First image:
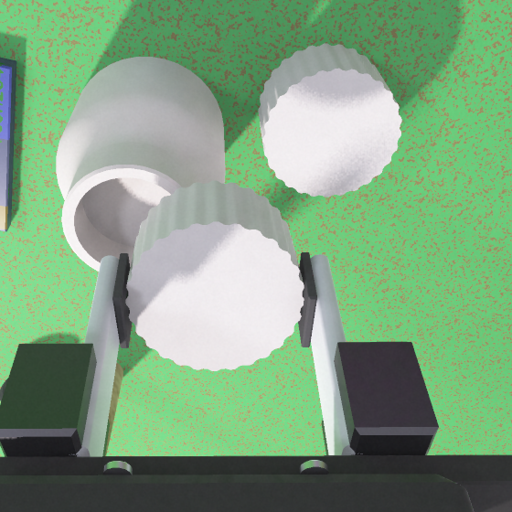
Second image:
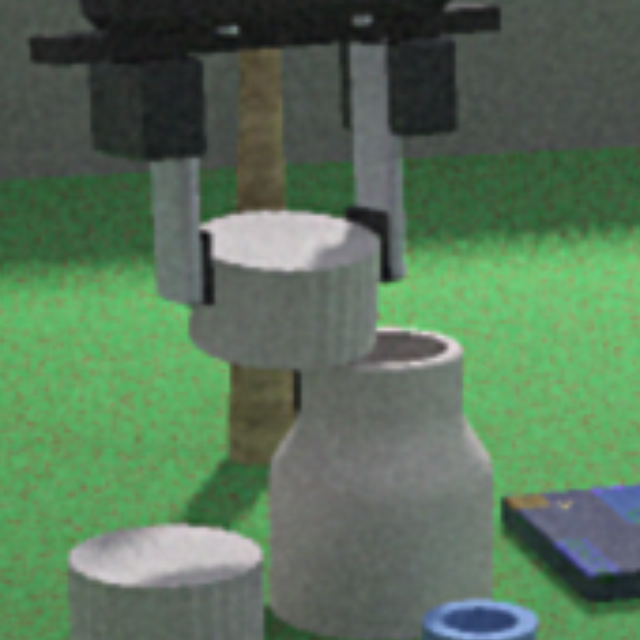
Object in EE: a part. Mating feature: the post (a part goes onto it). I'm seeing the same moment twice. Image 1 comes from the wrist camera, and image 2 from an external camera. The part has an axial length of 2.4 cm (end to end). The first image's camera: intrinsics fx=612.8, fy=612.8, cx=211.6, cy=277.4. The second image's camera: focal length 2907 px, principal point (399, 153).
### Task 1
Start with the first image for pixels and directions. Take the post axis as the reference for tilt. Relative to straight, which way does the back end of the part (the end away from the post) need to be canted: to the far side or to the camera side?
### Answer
Far side

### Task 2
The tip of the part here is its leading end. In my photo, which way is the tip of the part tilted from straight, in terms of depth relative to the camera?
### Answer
Away from the camera

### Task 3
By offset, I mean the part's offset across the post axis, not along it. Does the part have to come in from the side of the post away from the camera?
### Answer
Yes

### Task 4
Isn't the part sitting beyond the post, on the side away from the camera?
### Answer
Yes

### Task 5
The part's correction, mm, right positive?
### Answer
-23.2 mm
